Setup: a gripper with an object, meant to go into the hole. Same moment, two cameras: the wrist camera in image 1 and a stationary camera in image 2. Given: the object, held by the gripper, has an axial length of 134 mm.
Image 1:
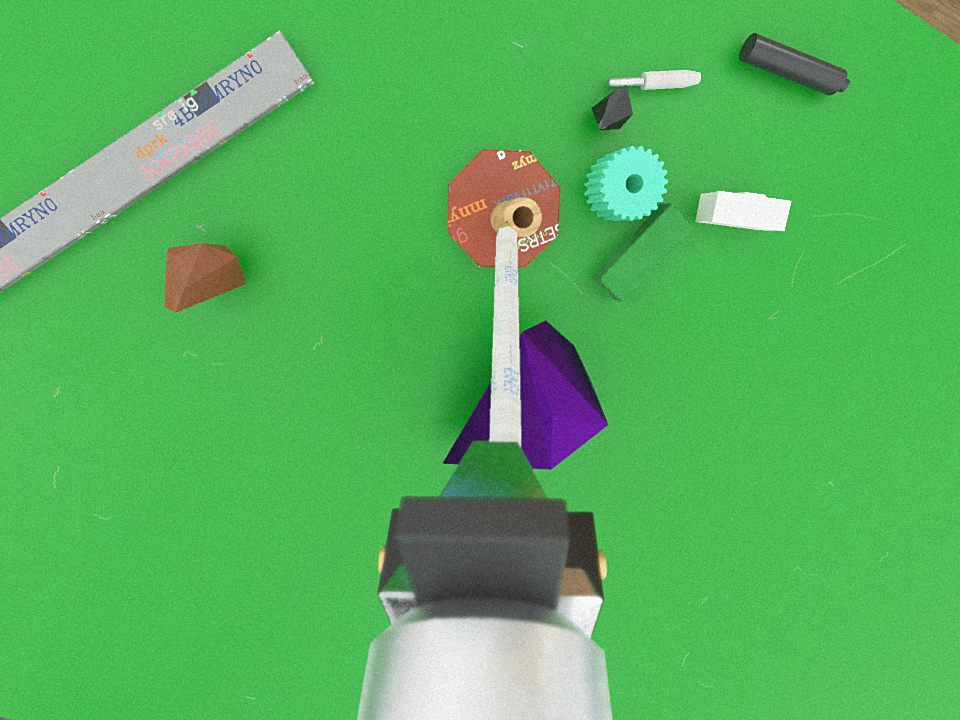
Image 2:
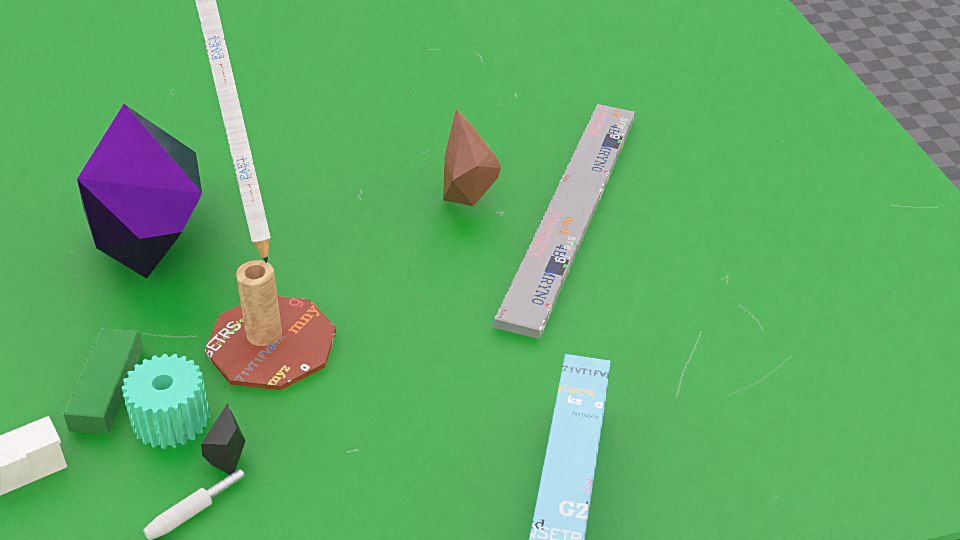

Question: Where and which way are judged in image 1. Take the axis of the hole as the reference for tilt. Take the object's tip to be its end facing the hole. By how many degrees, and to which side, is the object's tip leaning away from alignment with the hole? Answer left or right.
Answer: 9 degrees, right
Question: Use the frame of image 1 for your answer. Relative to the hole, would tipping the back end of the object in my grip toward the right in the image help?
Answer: Yes
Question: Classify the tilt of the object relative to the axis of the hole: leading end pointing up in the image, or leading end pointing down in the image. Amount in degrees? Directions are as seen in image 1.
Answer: up, 30°
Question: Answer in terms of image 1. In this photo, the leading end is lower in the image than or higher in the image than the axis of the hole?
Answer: lower
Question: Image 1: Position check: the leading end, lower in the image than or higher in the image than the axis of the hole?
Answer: lower
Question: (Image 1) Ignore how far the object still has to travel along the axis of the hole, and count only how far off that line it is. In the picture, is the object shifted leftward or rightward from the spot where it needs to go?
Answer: It's shifted leftward.
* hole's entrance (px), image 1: (523, 217)
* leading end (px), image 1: (506, 221)
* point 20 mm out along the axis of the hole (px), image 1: (533, 216)
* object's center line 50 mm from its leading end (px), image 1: (506, 292)
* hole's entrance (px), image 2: (254, 272)
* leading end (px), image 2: (266, 262)
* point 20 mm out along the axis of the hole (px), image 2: (249, 238)
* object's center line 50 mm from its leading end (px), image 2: (241, 154)
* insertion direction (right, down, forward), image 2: [-0.02, 0.74, 0.68]
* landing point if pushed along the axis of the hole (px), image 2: (266, 263)
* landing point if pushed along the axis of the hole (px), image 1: (506, 221)
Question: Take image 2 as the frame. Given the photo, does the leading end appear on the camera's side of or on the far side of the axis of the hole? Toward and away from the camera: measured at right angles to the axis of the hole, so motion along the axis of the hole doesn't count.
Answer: far side
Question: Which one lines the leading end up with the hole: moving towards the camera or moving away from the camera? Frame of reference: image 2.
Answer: towards
